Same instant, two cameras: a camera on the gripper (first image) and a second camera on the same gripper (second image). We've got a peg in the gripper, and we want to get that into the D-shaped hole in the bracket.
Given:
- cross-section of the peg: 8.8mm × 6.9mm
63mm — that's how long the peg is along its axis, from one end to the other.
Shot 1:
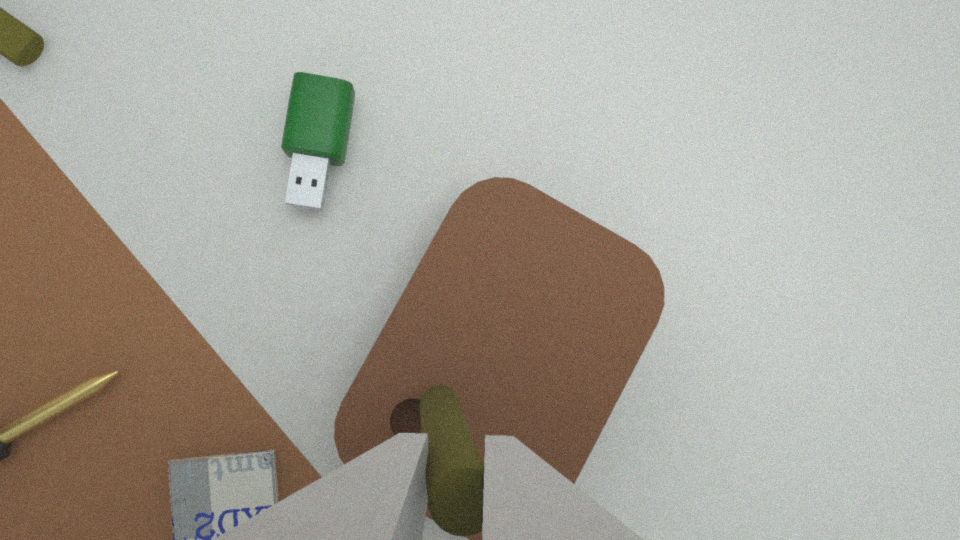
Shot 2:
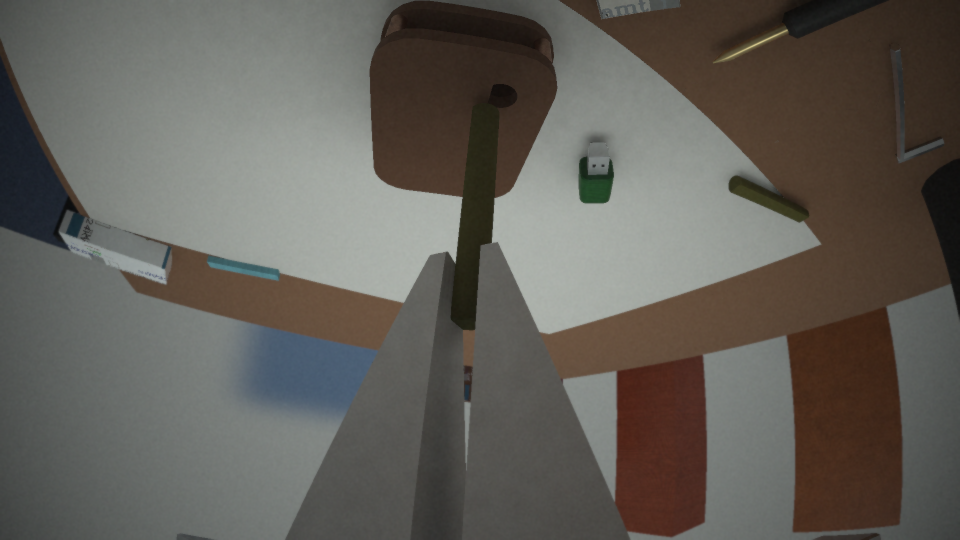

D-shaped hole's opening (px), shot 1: [412, 421]
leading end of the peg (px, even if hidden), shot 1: [440, 405]
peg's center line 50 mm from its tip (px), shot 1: [456, 470]
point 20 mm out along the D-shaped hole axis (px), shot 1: [412, 439]
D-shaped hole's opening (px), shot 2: [500, 96]
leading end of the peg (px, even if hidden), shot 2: [484, 112]
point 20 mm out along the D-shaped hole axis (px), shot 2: [498, 149]
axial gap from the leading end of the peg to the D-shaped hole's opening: 2.0 mm
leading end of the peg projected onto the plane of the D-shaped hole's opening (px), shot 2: [484, 107]
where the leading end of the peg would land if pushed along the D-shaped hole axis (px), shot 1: [439, 404]
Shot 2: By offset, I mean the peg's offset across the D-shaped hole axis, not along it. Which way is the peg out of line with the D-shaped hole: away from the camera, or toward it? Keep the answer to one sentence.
It is out of line away from the camera.
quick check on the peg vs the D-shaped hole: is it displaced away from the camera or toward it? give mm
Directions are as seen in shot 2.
away from the camera, 5.2 mm
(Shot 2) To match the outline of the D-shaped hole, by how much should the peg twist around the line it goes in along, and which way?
Clockwise, 28°.
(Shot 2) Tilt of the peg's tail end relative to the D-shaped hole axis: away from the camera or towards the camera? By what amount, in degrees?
towards, 1 degree
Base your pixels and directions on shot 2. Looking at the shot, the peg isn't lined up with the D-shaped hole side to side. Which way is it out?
Left
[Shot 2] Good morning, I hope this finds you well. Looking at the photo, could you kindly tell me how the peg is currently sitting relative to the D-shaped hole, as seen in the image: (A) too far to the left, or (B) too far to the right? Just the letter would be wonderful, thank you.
A
